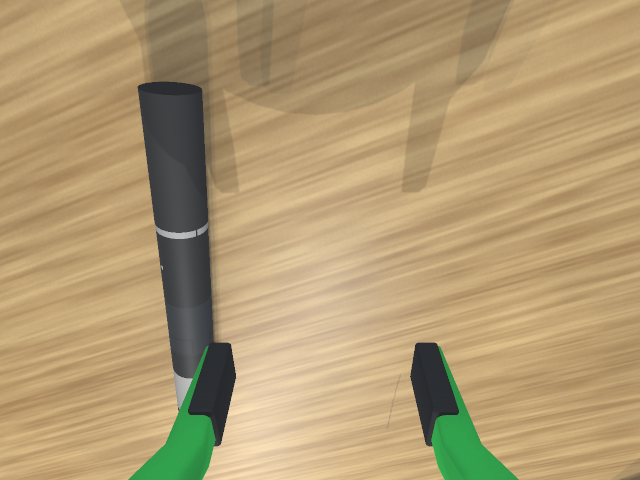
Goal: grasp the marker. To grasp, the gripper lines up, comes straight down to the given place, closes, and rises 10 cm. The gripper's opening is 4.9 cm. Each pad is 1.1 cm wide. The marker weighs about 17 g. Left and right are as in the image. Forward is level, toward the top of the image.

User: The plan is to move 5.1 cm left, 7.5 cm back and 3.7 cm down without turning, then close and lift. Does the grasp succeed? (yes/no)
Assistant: yes

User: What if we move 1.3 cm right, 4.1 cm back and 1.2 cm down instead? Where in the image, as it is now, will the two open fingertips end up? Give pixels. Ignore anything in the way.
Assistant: (291, 415) and (429, 415)

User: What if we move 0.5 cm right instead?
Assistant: (251, 359) and (430, 359)

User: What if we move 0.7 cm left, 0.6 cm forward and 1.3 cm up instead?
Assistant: (192, 381) and (396, 381)

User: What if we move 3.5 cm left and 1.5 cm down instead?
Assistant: (129, 322) and (289, 322)

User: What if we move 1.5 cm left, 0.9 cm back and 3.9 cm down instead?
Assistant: (214, 295) and (347, 295)

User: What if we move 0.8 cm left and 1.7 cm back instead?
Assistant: (212, 399) and (377, 399)
